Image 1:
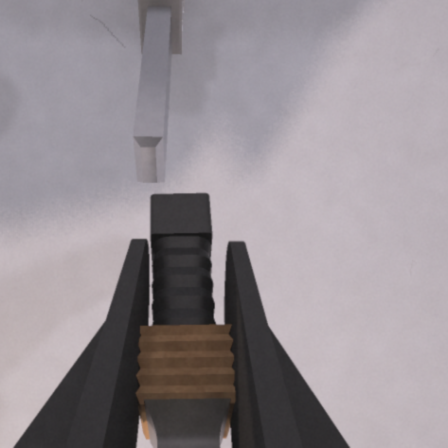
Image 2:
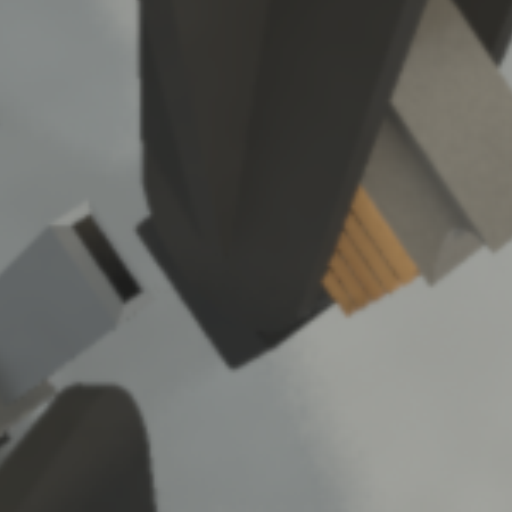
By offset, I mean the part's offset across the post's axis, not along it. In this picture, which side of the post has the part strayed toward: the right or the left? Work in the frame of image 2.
It has strayed toward the right.
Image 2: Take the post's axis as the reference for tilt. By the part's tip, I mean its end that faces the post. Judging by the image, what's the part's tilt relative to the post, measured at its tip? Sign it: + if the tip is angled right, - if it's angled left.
-3°
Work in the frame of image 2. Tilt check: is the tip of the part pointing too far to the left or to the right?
left
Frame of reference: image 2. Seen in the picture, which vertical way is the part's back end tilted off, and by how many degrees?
Up, 2°
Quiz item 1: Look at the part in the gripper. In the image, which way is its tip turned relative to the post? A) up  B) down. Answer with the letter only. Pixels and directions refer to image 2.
B
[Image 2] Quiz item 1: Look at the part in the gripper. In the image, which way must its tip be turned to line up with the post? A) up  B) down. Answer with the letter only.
A
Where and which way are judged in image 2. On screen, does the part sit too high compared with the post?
No
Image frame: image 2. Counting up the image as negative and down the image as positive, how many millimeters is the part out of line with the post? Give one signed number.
+2 mm
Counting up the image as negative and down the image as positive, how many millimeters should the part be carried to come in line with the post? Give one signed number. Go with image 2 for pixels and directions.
-2 mm
